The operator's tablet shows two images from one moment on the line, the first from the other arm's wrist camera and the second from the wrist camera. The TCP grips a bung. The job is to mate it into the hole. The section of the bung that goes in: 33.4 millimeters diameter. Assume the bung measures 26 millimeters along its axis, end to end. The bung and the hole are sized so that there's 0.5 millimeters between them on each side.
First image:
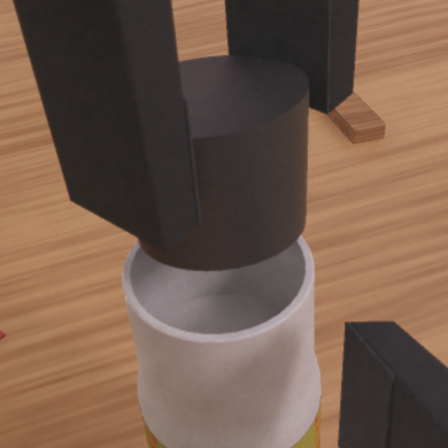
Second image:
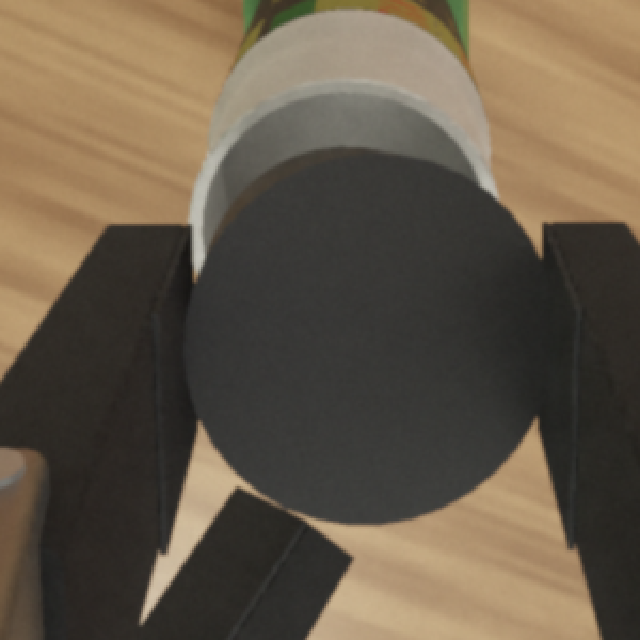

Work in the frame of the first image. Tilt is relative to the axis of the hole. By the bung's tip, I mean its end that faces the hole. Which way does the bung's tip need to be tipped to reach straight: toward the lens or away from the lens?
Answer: Away from the lens, by 12°.
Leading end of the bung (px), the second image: x=344, y=285
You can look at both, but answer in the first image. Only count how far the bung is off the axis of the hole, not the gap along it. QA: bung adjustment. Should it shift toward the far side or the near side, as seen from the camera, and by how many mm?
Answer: Far side, 1 mm
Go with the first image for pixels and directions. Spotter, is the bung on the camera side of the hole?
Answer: Yes
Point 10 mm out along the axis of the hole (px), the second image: x=344, y=259
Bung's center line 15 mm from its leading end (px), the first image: x=211, y=151
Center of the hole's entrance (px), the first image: x=216, y=267
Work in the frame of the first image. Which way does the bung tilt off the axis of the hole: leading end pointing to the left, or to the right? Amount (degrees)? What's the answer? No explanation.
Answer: 2 degrees right
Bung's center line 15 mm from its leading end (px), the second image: x=360, y=315
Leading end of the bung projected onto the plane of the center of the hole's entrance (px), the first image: x=224, y=271
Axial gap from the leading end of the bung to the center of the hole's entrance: 13 mm
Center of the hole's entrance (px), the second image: x=345, y=231
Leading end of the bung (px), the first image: x=220, y=223
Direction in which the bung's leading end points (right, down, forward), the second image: [-0.17, -0.05, 0.99]
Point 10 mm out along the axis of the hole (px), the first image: x=213, y=229
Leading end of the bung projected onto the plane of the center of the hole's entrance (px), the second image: x=345, y=247
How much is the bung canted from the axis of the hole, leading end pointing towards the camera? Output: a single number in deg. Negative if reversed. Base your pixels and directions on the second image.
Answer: -10
